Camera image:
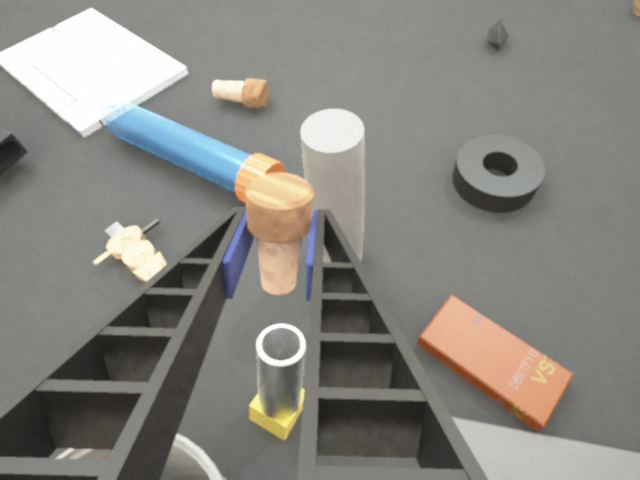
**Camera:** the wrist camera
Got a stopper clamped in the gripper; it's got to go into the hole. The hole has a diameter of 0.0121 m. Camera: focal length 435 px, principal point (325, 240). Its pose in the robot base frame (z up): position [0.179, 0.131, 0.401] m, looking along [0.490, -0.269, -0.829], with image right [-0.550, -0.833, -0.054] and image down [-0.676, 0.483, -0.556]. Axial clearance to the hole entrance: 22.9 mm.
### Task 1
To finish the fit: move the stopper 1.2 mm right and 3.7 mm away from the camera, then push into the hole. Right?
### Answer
Not yet. That move goes the wrong way. Tilt the stopper's back end 4.5° toward the camera, pivoting on its tip. Move the stopper 1.2 mm right and 3.7 mm toward the camera. Then slide it straight in.
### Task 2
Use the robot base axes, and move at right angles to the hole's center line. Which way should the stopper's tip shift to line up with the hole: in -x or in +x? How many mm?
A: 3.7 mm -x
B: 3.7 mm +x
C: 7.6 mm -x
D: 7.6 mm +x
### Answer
A
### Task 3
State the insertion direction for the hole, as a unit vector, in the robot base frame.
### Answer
[-0.13, 0.25, -0.96]
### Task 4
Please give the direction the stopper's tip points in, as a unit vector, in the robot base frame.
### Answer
[-0.20, 0.28, -0.94]
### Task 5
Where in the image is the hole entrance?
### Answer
(281, 343)
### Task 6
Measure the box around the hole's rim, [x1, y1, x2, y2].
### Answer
[261, 327, 301, 360]
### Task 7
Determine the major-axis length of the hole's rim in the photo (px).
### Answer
40
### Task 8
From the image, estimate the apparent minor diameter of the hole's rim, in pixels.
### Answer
34
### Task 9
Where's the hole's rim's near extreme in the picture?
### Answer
(280, 360)
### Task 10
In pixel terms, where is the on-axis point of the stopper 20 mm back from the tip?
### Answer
(279, 222)
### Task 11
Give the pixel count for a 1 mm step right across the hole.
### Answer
3.3
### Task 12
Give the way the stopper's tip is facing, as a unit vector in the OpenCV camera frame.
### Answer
[-0.08, 0.79, 0.61]
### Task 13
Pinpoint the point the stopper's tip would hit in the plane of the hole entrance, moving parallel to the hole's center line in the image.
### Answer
(277, 333)
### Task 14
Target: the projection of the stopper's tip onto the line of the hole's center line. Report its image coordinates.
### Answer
(282, 293)
